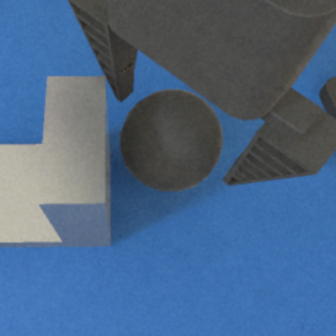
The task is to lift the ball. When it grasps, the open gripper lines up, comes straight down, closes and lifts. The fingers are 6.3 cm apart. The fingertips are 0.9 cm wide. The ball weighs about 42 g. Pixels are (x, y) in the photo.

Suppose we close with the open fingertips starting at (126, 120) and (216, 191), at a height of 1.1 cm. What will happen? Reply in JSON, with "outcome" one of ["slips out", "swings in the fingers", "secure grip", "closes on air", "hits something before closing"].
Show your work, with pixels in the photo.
Way in: clear.
The fingers overlap it by 4.0 cm from their tips.
Width at the pads: 5.1 cm
Once gripped, the pads press on it head-on.
Weight: about 42 g
Center of mass: (170, 141), 0.1 cm horizontally from the middle of where it's gripped
The pads can hold that.
Answer: {"outcome": "secure grip"}
